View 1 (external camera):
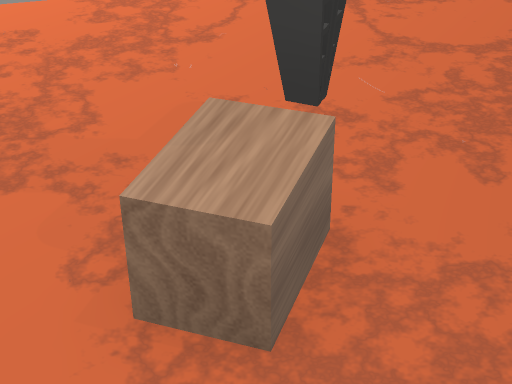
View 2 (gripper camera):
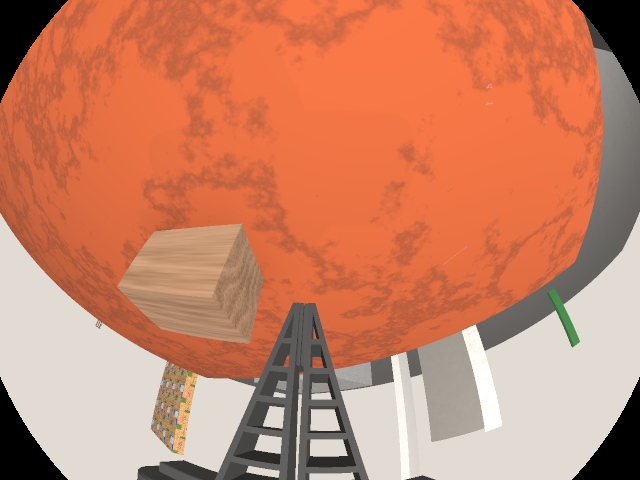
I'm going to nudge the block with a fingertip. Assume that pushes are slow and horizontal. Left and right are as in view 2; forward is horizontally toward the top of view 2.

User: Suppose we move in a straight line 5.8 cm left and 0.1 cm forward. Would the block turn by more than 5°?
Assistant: No

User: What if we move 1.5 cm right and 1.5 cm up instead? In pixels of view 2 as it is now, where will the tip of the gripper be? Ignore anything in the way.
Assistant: (332, 334)
